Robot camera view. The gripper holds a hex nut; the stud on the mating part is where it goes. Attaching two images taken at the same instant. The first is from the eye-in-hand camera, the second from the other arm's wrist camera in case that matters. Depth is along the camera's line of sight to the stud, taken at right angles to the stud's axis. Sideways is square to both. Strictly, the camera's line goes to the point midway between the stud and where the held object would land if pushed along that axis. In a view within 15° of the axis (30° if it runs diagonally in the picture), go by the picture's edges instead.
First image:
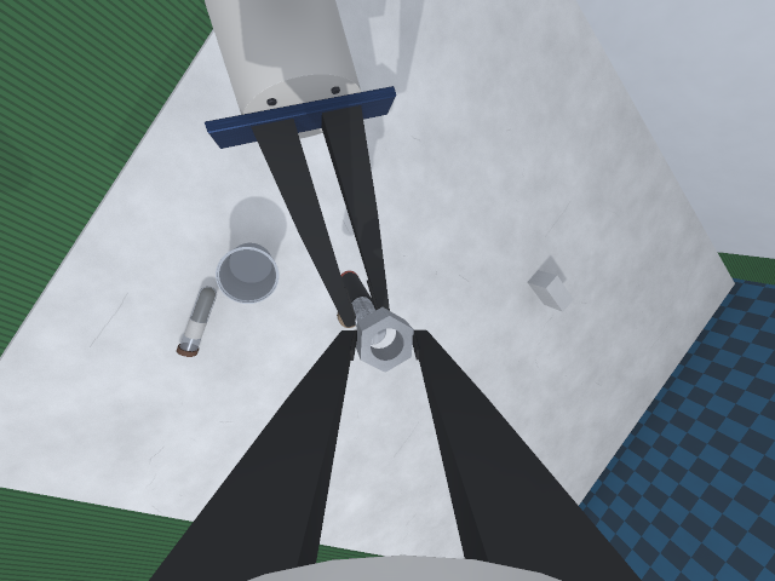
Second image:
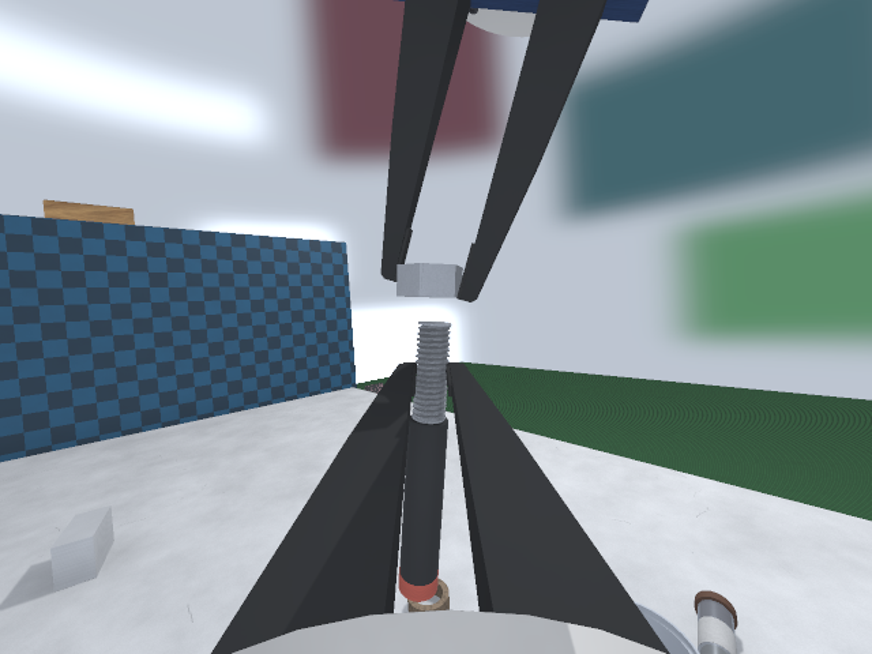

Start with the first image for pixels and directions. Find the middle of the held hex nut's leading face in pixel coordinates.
(380, 333)
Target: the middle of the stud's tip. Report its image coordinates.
(373, 332)
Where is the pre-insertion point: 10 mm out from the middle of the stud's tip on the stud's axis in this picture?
(376, 339)
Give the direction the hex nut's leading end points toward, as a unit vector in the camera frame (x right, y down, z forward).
[-0.24, -0.24, 0.94]
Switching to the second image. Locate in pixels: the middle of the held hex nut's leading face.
(429, 297)
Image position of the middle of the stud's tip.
(434, 322)
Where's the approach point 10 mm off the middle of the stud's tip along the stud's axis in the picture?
(436, 300)
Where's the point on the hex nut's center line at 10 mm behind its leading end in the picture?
(430, 274)
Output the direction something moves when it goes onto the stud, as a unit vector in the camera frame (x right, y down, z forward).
[-0.06, 1.00, 0.07]
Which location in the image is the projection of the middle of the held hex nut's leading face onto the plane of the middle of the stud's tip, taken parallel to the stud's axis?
(428, 322)
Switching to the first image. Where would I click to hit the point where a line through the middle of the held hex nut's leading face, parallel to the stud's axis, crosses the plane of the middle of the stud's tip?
(376, 325)
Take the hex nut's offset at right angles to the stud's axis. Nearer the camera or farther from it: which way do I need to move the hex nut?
Farther from it.
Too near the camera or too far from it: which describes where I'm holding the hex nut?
Too near the camera.
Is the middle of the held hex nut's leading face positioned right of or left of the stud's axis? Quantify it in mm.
3 mm right
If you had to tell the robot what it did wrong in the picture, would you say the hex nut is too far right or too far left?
I'd say it's too far right.
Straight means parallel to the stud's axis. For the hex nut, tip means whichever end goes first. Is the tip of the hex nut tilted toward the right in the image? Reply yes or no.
no
